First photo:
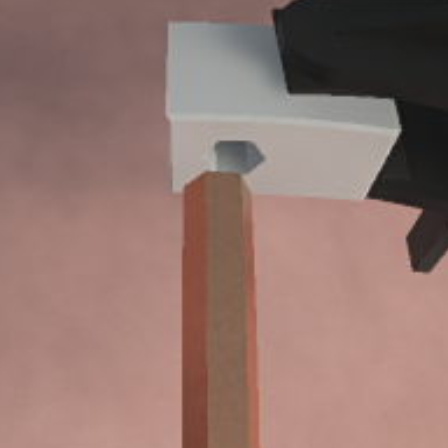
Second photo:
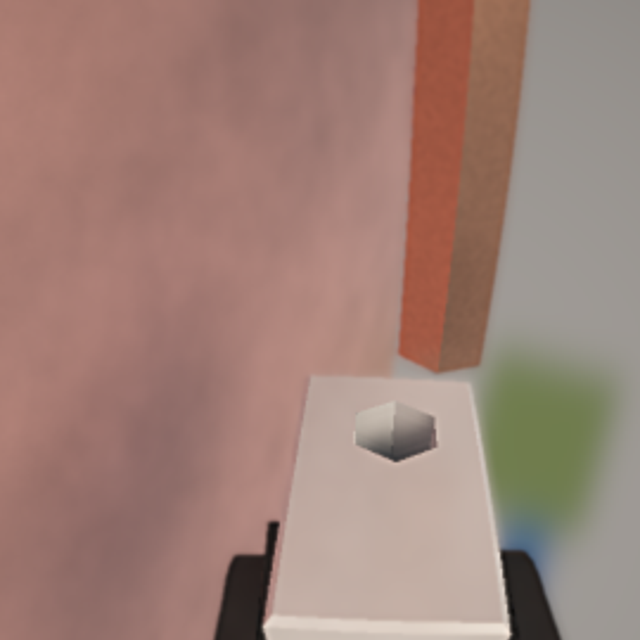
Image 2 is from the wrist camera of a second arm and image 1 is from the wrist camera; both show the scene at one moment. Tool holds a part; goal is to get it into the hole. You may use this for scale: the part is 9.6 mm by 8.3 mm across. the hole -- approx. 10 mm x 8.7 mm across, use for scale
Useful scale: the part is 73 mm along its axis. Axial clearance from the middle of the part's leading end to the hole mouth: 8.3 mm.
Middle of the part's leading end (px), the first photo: (217, 186)
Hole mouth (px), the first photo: (233, 158)
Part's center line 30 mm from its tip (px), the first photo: (220, 394)
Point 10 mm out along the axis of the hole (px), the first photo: (236, 211)
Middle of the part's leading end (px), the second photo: (439, 352)
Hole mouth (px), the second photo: (395, 429)
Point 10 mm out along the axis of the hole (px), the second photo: (401, 351)
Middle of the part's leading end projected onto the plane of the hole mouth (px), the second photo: (431, 414)
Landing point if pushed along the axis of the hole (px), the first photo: (216, 141)
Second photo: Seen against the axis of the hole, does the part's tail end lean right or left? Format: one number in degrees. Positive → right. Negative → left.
0
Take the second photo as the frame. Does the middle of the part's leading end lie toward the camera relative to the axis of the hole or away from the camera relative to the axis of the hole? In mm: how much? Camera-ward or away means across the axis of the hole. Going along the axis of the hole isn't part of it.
Away, 3.3 mm
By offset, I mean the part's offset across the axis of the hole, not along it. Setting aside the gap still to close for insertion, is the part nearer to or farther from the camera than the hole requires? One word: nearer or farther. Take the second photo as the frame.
farther
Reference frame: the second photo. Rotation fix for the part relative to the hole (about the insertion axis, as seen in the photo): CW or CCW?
CCW
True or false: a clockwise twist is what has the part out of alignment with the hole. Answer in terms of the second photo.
True
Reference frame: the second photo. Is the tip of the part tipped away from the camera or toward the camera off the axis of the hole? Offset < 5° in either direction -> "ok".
ok
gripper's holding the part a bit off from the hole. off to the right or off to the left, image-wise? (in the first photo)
to the left
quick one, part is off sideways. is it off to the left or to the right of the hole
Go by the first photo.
to the left
